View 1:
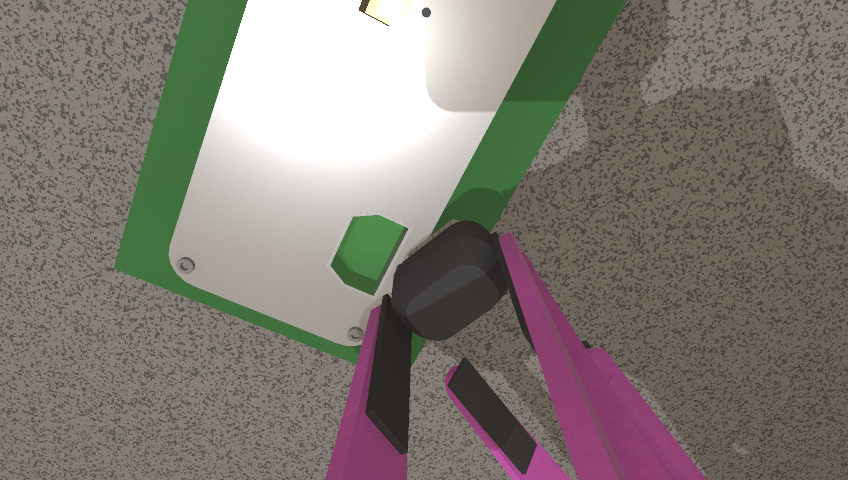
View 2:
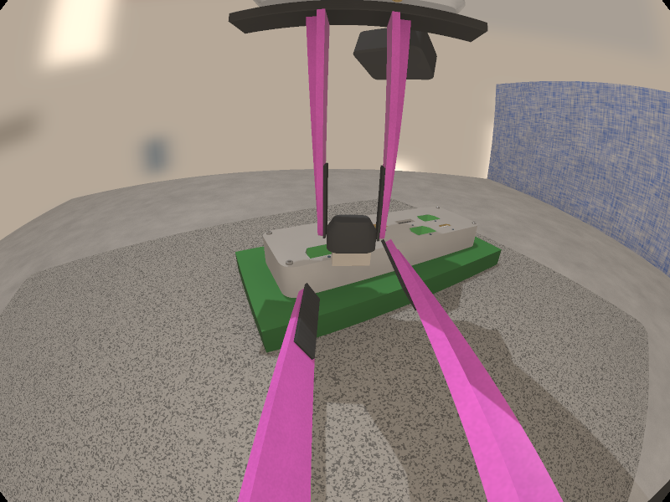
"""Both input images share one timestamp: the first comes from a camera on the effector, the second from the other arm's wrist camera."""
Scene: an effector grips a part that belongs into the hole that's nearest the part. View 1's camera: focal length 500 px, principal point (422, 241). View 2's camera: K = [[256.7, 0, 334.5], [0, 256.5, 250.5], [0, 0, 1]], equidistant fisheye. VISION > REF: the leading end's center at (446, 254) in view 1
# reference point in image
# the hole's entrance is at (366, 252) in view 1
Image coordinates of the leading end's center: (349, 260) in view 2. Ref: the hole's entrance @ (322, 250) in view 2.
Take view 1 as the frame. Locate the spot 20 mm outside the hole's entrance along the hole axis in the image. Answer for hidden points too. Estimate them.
(357, 288)
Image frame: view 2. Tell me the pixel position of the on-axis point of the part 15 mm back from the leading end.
(351, 237)
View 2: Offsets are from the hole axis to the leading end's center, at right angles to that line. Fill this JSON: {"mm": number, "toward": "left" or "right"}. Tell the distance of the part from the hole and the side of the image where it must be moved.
{"mm": 16.8, "toward": "left"}
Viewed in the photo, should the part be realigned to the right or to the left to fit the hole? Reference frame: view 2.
Left
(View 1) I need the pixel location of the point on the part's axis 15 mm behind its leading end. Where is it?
(449, 280)
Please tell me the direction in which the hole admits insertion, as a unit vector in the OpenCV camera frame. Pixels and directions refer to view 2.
[-0.02, 0.89, 0.45]
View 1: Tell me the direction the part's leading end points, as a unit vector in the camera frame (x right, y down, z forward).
[0.00, -0.39, 0.92]
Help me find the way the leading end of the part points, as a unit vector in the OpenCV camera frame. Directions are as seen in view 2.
[-0.02, 0.89, 0.45]
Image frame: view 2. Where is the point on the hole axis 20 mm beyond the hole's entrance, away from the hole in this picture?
(322, 220)
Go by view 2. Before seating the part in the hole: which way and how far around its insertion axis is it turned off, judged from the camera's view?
clockwise 24°
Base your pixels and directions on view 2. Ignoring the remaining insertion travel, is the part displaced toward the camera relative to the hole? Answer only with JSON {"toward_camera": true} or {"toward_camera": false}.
{"toward_camera": true}
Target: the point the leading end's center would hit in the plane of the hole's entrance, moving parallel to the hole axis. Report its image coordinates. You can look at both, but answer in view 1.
(446, 253)
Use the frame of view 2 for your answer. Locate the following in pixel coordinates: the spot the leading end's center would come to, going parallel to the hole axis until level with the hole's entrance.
(349, 260)
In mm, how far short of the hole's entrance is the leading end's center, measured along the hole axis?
0.2 mm
